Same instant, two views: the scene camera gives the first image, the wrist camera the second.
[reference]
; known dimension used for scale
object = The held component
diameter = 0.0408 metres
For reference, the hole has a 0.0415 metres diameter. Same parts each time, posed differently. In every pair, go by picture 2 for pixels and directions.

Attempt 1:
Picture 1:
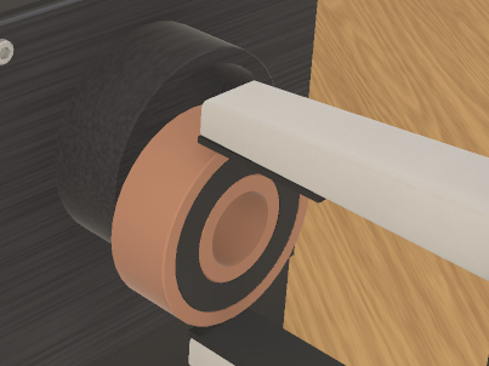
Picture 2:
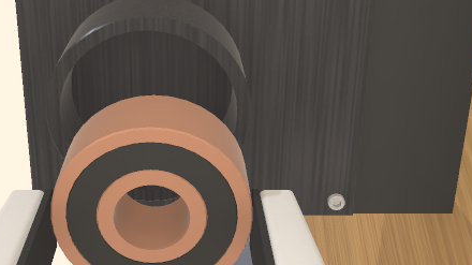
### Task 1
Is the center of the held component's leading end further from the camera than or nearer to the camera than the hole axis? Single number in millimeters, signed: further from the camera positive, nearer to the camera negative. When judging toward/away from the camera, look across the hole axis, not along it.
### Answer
11
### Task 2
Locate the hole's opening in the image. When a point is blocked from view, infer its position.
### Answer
[148, 114]

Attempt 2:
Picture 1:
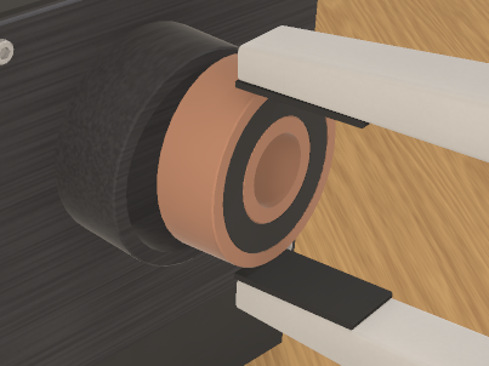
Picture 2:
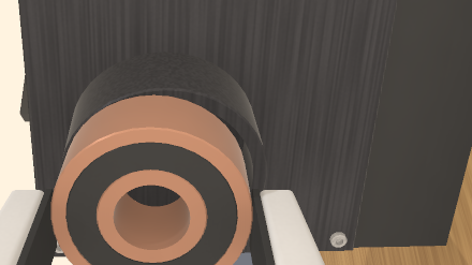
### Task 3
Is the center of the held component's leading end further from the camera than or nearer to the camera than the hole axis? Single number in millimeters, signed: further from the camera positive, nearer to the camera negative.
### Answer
-3
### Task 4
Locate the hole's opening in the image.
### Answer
[164, 178]

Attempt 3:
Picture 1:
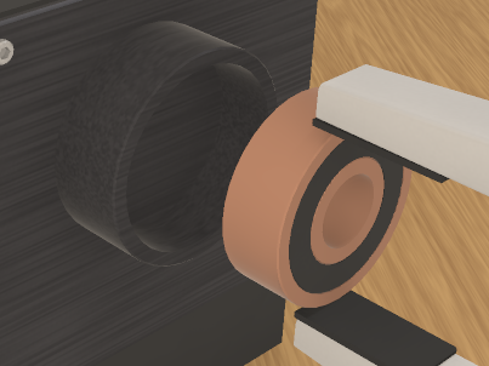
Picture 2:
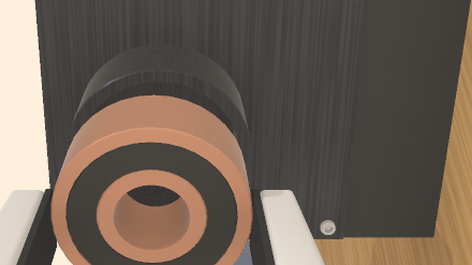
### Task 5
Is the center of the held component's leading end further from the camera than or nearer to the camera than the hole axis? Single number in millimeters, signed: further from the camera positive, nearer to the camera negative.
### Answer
-6
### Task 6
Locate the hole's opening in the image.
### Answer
[159, 154]

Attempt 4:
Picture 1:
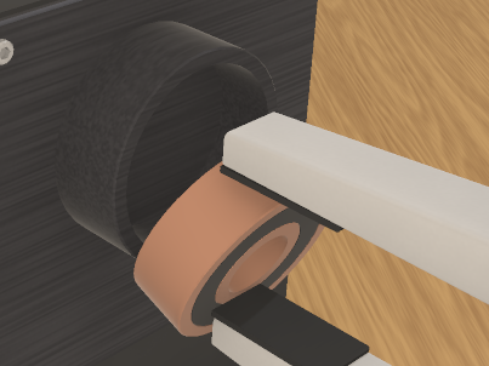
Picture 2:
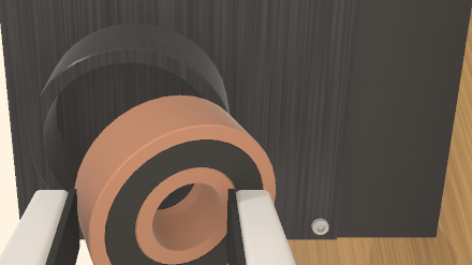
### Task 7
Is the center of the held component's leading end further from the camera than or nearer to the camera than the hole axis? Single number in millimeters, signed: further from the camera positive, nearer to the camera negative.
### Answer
3
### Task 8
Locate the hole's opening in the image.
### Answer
[131, 143]

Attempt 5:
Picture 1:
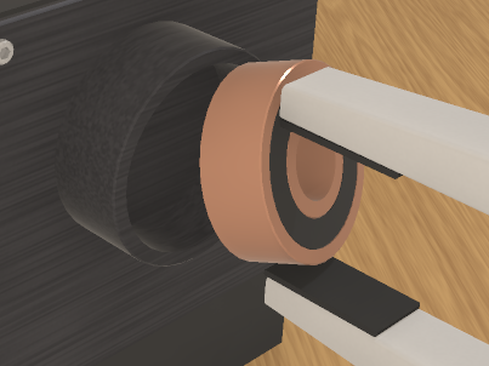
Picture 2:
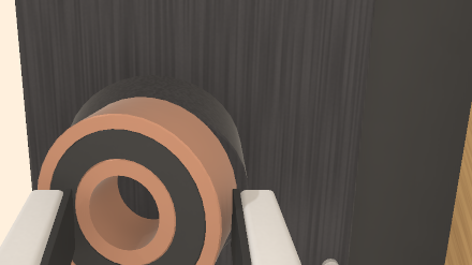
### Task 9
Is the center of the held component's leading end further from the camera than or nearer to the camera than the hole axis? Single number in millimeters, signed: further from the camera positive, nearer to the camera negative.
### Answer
-8
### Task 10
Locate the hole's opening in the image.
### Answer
[150, 195]
